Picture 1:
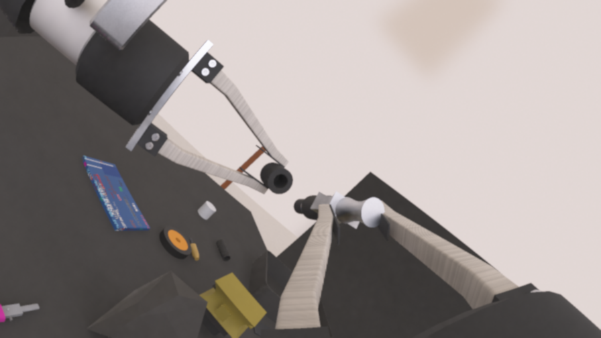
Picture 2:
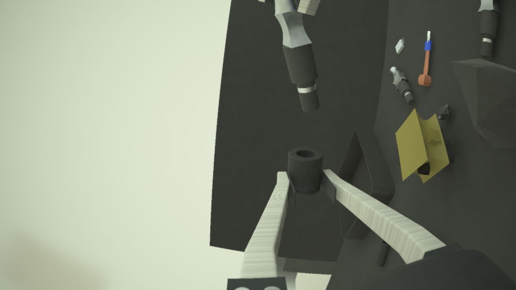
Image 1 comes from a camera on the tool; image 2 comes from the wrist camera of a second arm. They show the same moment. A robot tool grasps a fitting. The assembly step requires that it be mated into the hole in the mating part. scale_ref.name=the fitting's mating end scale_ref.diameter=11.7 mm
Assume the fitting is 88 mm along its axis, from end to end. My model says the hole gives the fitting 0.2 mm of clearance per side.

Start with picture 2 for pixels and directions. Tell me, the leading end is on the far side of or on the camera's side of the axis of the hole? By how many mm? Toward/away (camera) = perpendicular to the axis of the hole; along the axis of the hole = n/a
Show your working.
Picture 2: leading end at x=311, y=108, hole at x=305, y=153
Picture 1: leading end at x=300, y=206, hole at x=280, y=181
Let g be the gap along the axis, d the offset away from picture 2's camera, and s the offset to the right in picture 2
s ≈ 2.2 mm
In picture 2 it looks 29.5 mm out along the axis: 0.93 g + 0.38 d = 29.5
In picture 1 it looks 23.6 mm out along the axis: 0.42 g + 0.89 d - 0.17 s = 23.6
Solving: g = 25.7 mm, d = 14.8 mm
So: far side, 14.8 mm
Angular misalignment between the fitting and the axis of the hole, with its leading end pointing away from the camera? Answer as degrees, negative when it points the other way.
12
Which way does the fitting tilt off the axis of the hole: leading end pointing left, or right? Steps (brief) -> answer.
Leading end at x=311, y=108
50 mm back along its center line: x=293, y=33
If it were straight, that would be at x=312, y=31
The difference has a component of 18.0 px left
At about 1.65 px/mm, that's 18.0 / 1.65 = 10.9 mm
Its rear end leans asin(10.9 / 50) = 13° that way, so its leading end points right
So: right
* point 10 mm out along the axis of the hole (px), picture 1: x=284, y=184
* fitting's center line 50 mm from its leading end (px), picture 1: x=334, y=209
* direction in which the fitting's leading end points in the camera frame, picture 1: [-0.42, 0.08, 0.91]
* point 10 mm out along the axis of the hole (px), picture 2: x=306, y=138
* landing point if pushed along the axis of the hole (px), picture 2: x=309, y=145
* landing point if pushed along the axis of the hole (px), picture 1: x=288, y=195
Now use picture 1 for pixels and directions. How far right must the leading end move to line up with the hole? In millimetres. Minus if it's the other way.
-6.8
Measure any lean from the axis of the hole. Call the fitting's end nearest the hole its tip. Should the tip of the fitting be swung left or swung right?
It should be swung right.
